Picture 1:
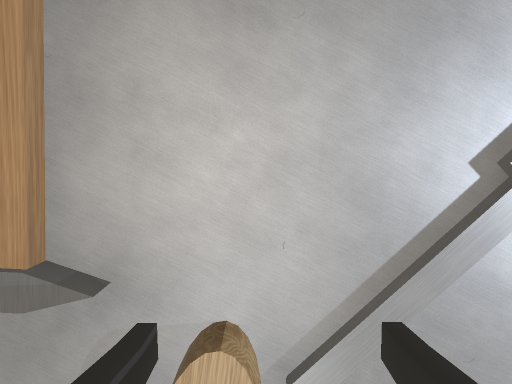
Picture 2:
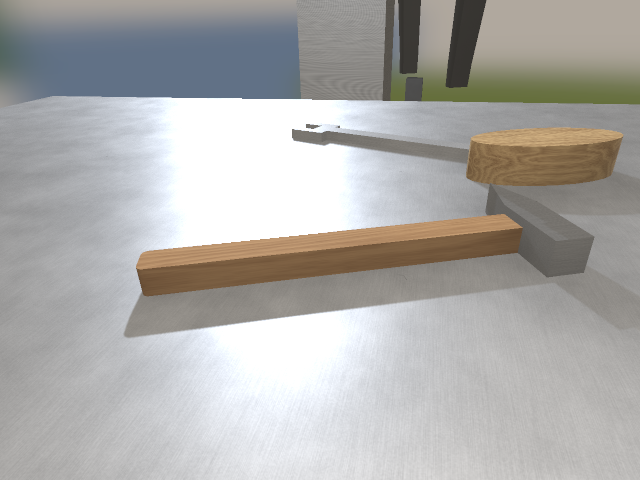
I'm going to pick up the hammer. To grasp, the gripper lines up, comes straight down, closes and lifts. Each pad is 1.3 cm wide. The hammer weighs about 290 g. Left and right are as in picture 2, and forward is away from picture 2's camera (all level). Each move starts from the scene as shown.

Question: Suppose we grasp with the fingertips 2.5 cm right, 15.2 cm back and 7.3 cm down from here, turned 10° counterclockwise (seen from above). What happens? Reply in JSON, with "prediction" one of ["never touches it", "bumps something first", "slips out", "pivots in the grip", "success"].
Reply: {"prediction": "success"}

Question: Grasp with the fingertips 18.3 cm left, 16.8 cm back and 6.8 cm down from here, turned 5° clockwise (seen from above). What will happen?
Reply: It swings in the fingers, since they grip too far from its center of mass.
